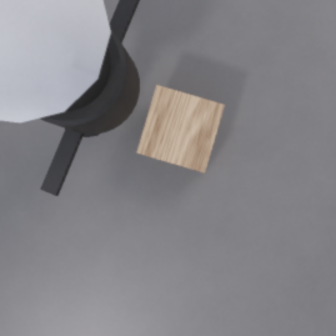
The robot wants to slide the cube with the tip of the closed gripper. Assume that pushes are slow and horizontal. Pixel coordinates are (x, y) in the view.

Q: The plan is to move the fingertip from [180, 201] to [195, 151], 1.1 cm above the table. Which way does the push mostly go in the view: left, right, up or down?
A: up

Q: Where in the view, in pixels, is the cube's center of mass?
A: [182, 131]

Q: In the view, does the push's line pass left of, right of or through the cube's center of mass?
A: Right of it

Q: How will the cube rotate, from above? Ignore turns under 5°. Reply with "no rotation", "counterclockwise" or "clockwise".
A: counterclockwise
